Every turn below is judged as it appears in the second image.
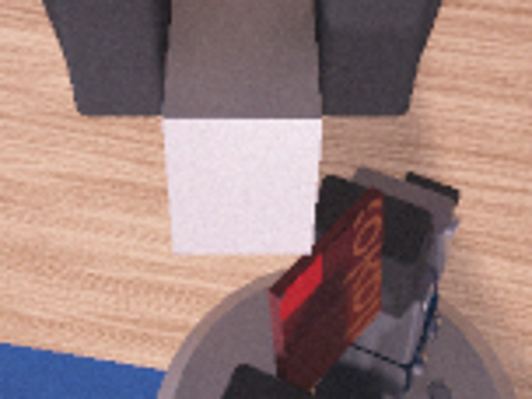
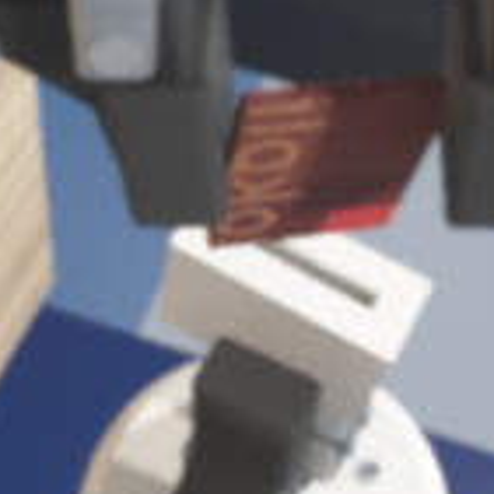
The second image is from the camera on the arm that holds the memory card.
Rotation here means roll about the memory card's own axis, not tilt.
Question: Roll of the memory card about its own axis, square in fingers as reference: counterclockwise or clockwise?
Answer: Counterclockwise
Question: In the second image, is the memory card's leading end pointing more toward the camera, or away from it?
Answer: Away
